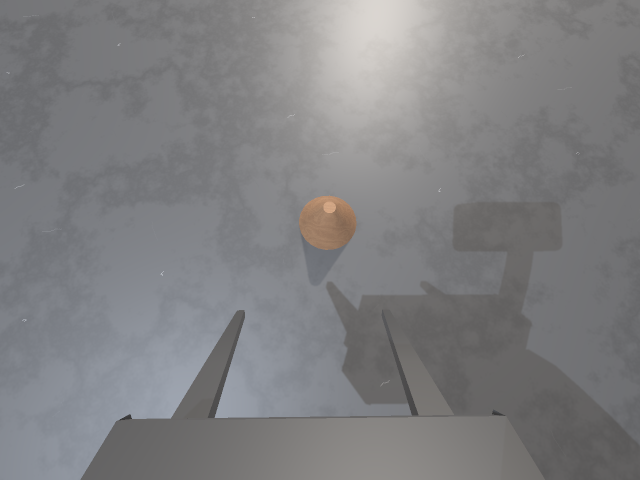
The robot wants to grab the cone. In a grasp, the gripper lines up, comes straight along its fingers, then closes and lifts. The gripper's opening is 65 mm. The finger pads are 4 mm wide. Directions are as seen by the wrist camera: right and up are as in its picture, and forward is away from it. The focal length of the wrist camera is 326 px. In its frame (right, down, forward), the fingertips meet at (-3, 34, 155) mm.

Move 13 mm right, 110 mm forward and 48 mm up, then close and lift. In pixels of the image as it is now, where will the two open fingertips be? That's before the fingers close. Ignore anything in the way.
(292, 223) and (372, 223)

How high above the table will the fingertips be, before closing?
12 mm

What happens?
It slips out of the fingers as they lift.
